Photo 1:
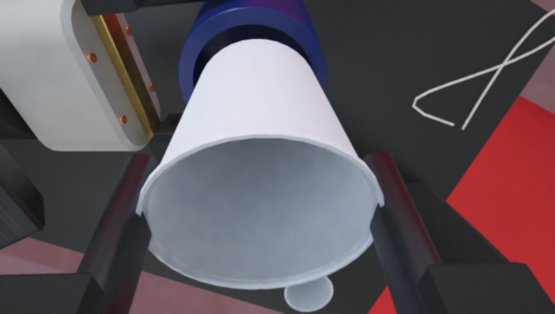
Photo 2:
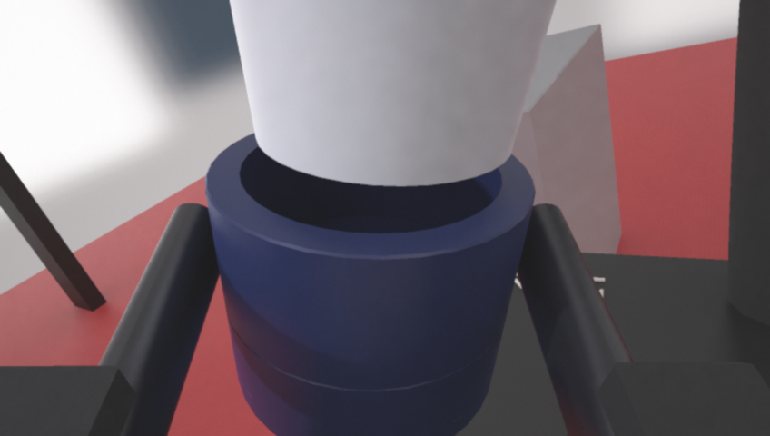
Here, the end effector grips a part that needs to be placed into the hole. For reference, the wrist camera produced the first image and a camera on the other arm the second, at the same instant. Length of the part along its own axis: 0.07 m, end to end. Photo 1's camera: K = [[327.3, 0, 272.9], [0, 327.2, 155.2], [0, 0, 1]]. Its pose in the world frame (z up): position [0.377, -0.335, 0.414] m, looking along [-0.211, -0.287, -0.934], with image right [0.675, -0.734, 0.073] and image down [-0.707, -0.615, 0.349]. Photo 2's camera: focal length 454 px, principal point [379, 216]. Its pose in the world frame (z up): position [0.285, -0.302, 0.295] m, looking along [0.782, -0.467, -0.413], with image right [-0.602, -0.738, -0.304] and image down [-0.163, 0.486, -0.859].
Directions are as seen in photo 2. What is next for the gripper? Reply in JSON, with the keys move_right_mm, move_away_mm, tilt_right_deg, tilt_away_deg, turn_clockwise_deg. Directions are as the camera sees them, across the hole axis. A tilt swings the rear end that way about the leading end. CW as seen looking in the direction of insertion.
{"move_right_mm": -2.4, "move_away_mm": -1.7, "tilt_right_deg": 0, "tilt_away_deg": -1, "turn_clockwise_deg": 0}
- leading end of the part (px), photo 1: [258, 97]
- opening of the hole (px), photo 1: [253, 85]
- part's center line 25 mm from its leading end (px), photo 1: [259, 131]
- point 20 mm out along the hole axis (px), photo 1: [253, 109]
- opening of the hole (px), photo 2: [371, 164]
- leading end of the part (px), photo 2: [384, 131]
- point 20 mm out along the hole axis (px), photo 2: [375, 66]
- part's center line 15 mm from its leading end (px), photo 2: [388, 55]
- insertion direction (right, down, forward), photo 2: [-0.04, 0.86, 0.51]
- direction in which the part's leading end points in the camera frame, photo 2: [-0.04, 0.87, 0.49]
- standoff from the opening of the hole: 6.7 mm
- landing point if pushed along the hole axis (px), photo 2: [383, 161]
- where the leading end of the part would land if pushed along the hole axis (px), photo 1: [258, 89]
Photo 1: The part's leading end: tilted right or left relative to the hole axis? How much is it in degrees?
left, 1.0 degrees
